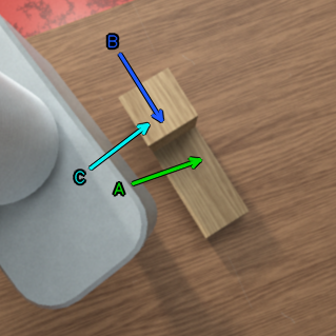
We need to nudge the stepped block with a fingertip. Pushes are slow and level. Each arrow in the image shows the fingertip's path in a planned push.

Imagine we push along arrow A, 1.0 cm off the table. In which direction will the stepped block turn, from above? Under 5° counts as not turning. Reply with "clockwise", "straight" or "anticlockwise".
anticlockwise
